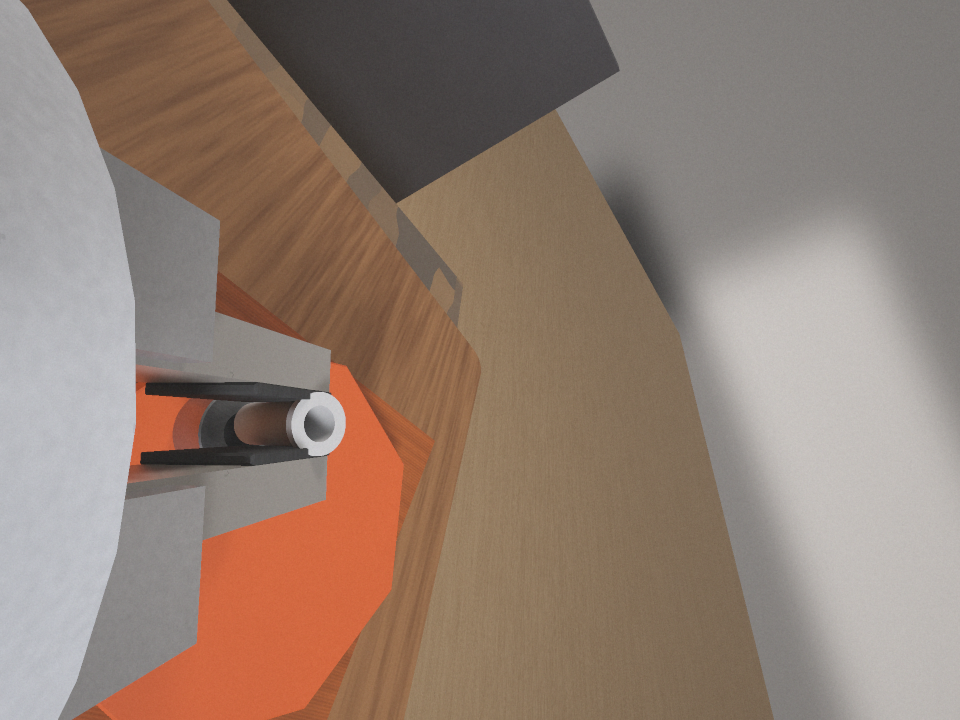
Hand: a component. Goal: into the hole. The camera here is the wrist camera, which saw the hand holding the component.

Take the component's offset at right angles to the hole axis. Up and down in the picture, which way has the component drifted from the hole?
Up
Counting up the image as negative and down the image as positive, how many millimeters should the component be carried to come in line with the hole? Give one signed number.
+2.1 mm
